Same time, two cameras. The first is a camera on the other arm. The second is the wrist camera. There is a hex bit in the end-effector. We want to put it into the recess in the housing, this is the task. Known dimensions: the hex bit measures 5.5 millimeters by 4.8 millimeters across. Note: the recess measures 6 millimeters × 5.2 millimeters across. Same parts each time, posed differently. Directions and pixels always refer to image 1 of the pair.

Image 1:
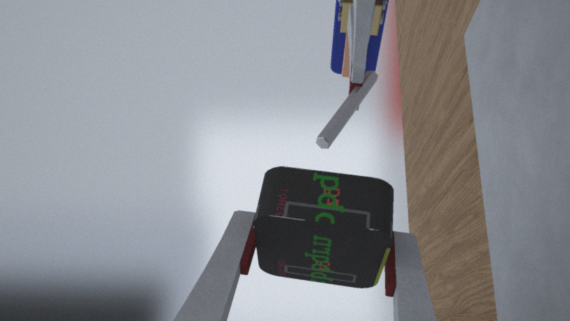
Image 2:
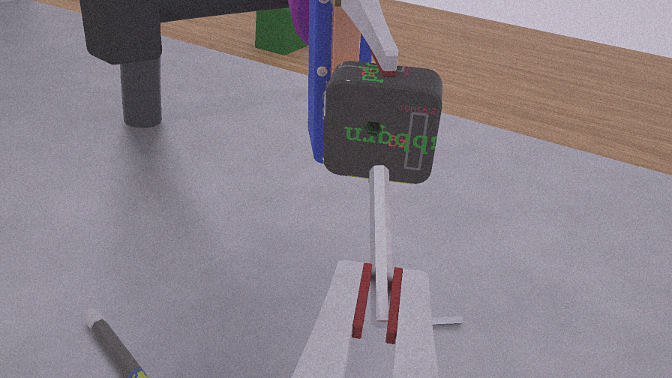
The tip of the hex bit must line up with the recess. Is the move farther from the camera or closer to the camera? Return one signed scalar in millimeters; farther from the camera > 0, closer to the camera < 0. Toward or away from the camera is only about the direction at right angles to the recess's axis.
-4.5

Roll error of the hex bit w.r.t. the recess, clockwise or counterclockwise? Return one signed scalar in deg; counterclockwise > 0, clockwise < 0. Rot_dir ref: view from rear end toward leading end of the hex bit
5

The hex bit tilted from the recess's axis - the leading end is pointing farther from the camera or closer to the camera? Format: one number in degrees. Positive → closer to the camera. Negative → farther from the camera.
8
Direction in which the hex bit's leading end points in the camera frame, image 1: [-0.48, 0.61, -0.63]
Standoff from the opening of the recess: 25.5 mm

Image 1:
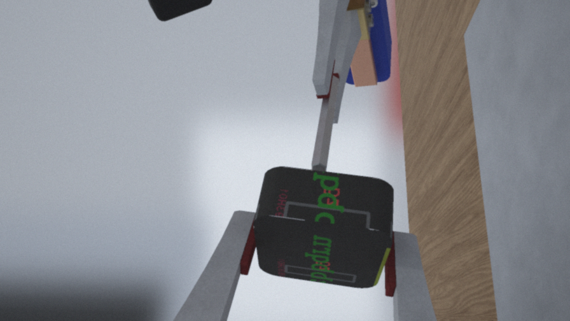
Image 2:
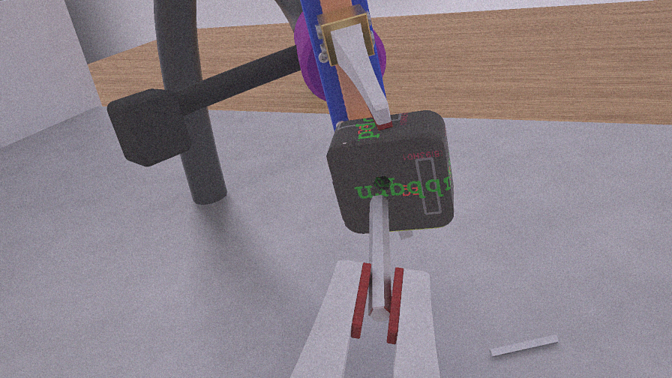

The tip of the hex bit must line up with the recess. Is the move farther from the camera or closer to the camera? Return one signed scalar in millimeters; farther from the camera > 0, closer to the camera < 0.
-0.4

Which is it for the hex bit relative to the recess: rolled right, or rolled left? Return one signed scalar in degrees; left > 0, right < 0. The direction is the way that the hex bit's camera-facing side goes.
0

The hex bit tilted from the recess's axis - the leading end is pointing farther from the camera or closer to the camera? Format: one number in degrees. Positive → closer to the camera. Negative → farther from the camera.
6
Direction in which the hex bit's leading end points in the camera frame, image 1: [-0.16, 0.72, -0.68]
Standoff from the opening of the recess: 11.7 mm

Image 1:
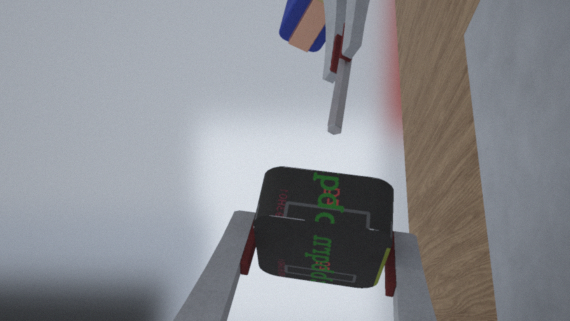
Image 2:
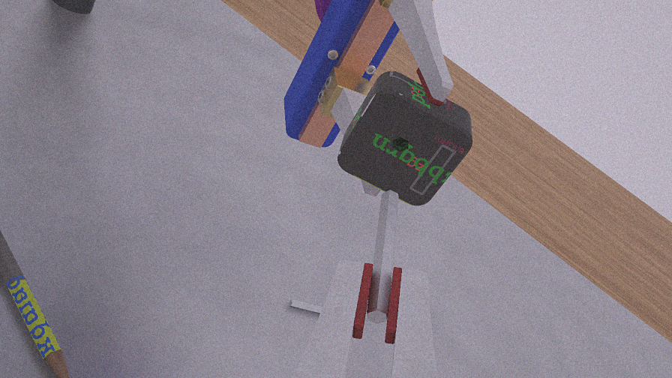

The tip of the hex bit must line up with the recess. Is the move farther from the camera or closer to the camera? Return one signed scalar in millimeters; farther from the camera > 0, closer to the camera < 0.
0.1

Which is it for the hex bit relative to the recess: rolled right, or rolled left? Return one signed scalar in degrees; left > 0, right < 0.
-1

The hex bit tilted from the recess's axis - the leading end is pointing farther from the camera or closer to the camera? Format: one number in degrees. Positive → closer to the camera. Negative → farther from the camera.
2
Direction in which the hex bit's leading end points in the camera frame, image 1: [-0.18, 0.77, -0.62]
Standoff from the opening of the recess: 28.0 mm

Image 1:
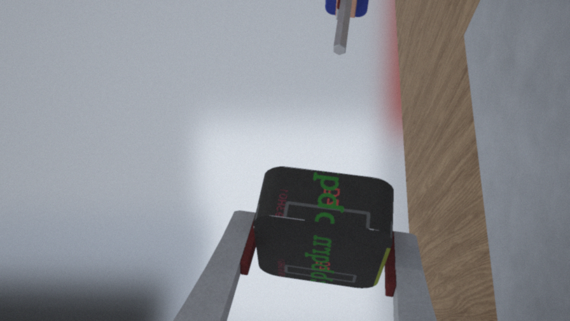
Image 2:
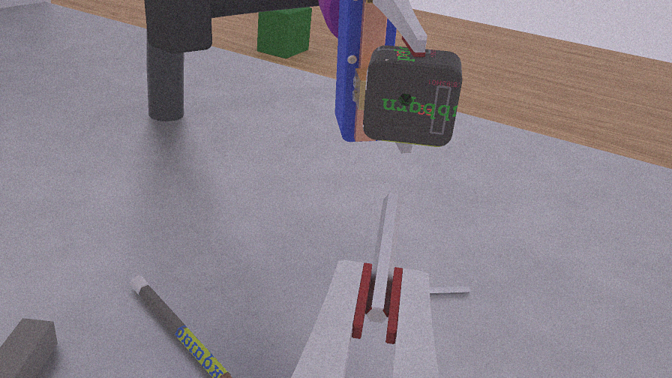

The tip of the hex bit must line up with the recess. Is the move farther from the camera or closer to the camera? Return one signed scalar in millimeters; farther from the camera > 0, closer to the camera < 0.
-0.2

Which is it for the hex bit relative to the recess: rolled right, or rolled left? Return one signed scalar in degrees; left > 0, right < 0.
0

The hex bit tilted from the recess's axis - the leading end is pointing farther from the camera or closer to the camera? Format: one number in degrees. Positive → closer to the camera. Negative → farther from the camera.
0
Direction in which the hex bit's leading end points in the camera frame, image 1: [-0.16, 0.79, -0.59]
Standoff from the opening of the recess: 68.3 mm

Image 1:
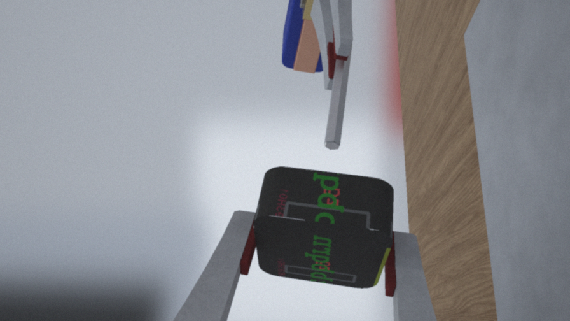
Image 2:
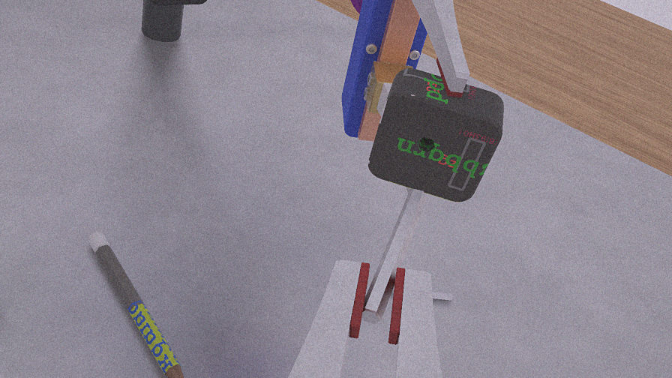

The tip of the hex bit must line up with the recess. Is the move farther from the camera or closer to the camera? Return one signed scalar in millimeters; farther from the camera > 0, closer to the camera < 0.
-1.1

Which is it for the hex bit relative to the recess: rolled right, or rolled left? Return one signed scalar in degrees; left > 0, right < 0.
-10

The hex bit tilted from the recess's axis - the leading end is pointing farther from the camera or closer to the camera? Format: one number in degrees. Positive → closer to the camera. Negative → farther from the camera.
-6
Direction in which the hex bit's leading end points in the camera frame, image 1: [-0.16, 0.85, -0.51]
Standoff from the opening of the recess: 22.1 mm

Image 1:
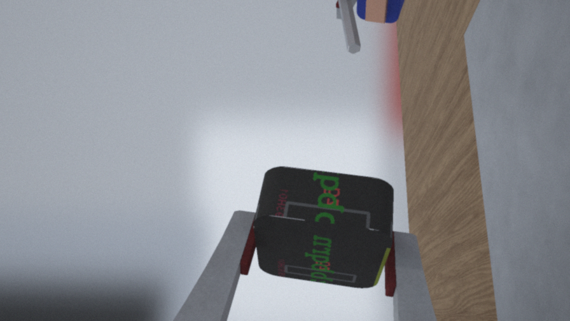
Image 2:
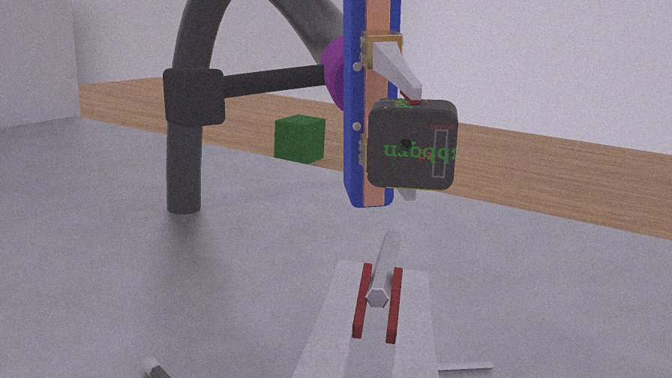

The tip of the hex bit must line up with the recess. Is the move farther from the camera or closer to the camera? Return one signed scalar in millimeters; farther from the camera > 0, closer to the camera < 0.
-0.2

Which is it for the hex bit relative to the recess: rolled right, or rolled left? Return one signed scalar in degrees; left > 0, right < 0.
-2

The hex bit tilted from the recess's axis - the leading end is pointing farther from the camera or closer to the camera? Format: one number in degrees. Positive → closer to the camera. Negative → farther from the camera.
0
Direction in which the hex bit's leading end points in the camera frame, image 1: [0.04, 0.80, -0.60]
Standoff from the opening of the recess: 69.9 mm
